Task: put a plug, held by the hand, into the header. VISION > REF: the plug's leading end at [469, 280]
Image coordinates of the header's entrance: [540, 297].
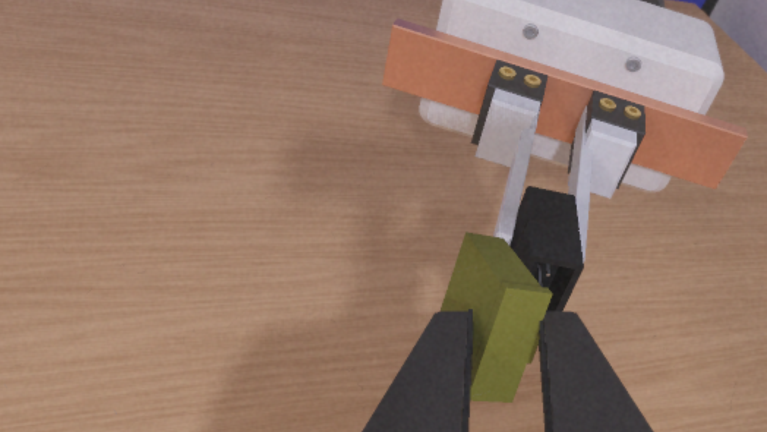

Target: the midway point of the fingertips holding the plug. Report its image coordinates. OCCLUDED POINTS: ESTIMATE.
[505, 320]
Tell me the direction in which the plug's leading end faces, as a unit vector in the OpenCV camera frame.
[-0.33, -0.33, 0.88]
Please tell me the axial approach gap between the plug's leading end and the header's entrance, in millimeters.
5.4
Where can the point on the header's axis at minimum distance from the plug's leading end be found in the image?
[541, 316]
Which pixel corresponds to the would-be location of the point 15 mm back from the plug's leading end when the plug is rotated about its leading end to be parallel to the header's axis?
[465, 340]
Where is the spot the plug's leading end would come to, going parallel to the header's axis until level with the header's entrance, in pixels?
[470, 260]
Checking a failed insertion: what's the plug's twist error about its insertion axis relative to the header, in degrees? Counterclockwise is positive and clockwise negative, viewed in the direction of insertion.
-7°
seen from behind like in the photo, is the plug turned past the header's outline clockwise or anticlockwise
clockwise
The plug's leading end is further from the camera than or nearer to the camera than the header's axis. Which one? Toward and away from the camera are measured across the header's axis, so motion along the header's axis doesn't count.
nearer
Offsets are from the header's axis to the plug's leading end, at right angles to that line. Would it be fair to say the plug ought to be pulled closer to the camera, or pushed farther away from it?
pushed
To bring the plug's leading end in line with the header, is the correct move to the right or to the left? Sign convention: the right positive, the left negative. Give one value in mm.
15.4
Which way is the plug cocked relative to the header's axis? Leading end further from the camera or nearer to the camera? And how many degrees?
17 deg further
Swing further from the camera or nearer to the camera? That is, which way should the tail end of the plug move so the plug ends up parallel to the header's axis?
further
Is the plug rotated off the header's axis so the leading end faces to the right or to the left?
left
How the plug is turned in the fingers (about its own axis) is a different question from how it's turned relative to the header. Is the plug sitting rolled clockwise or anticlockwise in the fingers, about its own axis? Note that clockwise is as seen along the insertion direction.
clockwise
